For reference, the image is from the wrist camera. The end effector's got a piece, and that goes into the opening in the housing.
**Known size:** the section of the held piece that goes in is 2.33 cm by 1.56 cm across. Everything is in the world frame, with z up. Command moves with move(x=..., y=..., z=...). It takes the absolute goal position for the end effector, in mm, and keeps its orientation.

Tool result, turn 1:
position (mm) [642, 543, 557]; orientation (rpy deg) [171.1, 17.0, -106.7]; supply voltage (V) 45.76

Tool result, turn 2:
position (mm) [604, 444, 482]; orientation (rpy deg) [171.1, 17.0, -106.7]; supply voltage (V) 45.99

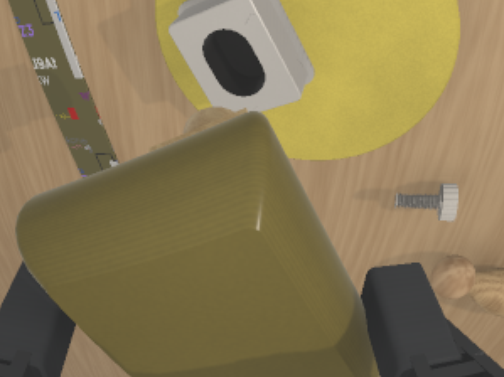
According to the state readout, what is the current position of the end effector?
[604, 444, 482]
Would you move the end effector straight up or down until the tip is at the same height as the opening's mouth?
move(x=604, y=444, z=450)
